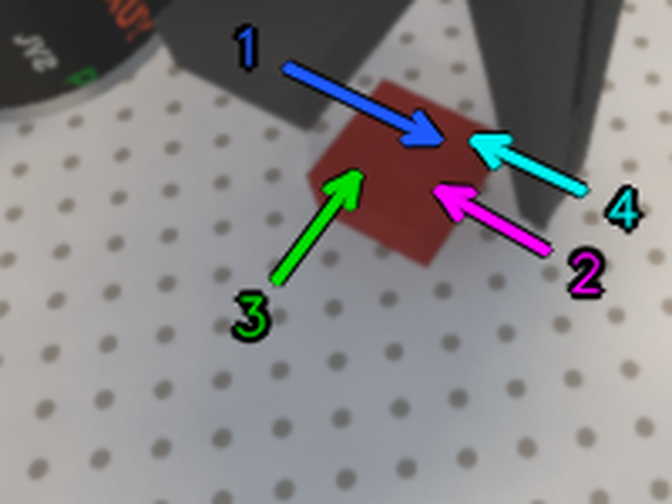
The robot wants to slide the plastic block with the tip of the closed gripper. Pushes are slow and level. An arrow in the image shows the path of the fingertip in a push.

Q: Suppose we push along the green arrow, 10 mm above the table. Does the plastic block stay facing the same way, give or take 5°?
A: No
